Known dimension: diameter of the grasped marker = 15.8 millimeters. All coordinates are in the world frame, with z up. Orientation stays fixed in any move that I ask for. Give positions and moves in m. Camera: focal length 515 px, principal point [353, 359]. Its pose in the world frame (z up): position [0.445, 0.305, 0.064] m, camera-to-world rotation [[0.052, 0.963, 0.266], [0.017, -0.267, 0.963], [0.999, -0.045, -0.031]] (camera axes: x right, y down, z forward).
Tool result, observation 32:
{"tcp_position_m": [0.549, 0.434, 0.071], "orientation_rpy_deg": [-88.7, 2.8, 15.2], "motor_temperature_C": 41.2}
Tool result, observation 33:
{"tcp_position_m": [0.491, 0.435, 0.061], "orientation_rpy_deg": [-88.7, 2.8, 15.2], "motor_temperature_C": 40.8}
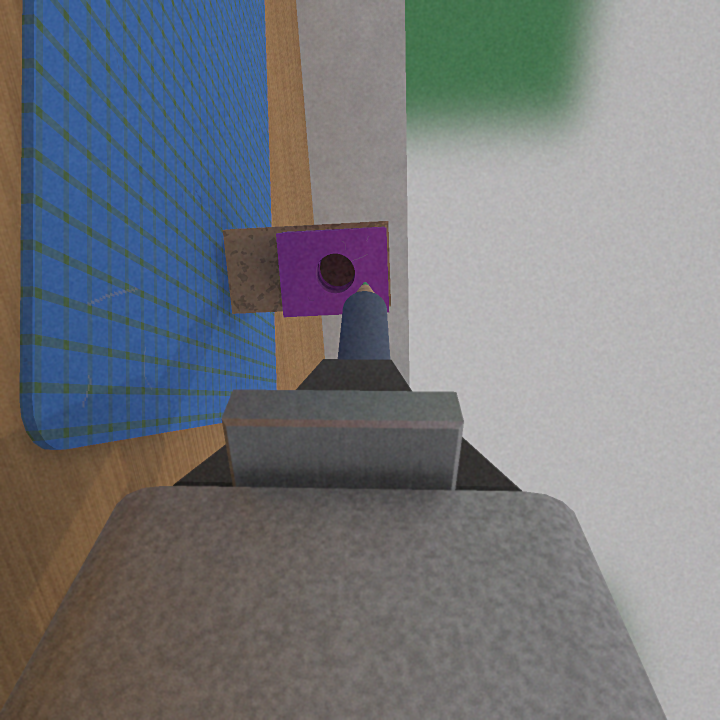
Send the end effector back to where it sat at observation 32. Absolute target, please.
[0.549, 0.434, 0.071]
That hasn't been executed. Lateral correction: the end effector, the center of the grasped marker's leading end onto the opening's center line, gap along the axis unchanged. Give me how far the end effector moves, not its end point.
[-0.004, 0.000, -0.012]
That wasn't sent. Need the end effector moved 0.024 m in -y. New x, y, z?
[0.491, 0.411, 0.061]
